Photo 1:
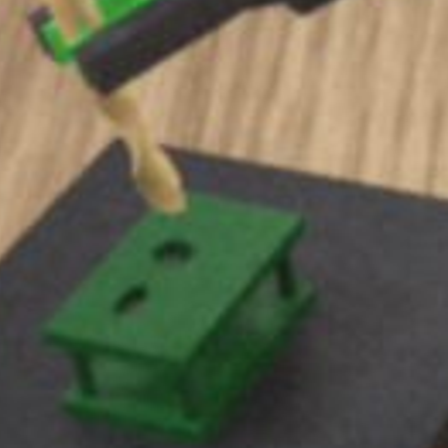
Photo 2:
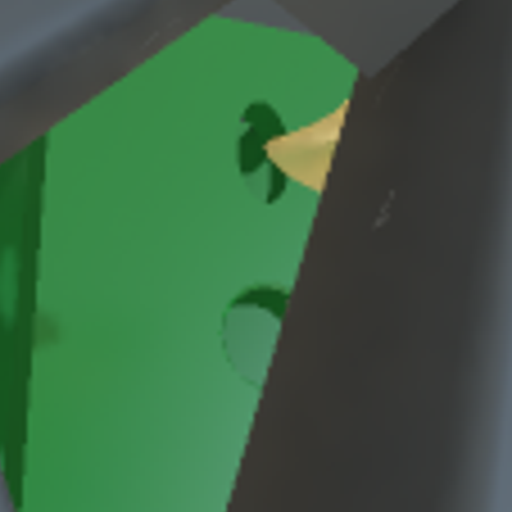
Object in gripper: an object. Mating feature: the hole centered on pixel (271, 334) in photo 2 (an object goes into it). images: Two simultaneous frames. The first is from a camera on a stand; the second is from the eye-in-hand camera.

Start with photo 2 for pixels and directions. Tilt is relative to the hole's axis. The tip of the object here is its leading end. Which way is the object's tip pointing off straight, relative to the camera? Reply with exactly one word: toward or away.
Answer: toward
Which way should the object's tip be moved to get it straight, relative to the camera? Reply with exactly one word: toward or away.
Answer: away
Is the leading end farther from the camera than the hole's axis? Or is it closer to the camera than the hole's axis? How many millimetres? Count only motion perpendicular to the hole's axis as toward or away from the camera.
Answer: 0.4 mm closer
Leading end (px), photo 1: [168, 205]
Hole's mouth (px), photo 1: [173, 251]
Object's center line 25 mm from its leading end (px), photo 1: [131, 128]
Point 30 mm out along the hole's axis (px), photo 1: [153, 155]
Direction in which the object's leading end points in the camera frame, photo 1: [0.25, 0.66, 0.71]
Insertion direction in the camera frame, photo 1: [0.06, 0.73, 0.68]
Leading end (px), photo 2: [306, 167]
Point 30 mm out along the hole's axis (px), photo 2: [421, 212]
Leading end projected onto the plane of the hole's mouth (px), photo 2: [205, 258]
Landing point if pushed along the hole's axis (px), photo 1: [183, 274]
